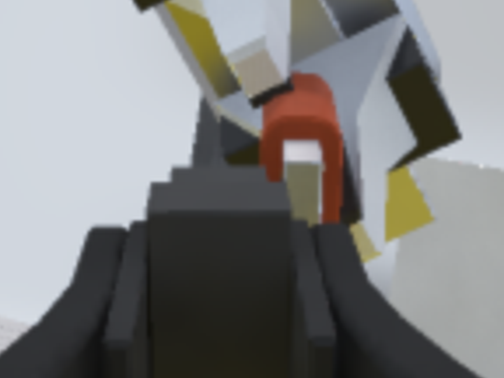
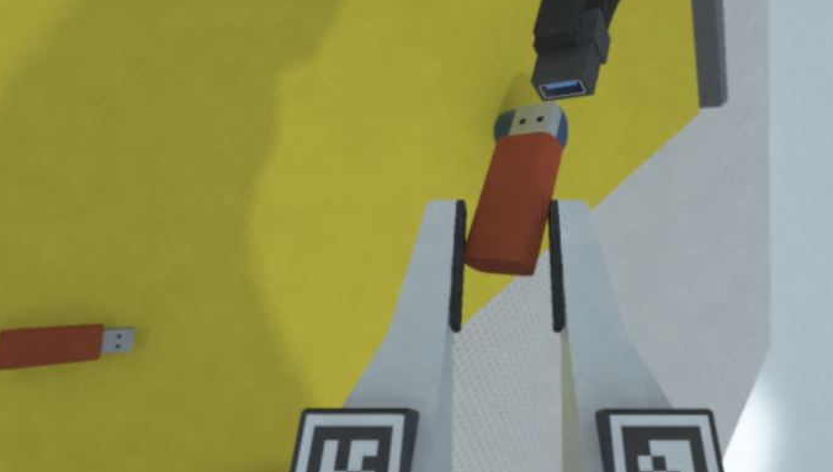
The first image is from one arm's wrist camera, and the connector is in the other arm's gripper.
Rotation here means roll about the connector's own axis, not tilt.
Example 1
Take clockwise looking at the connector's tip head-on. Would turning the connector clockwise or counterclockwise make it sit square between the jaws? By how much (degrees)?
counterclockwise, 29 deg
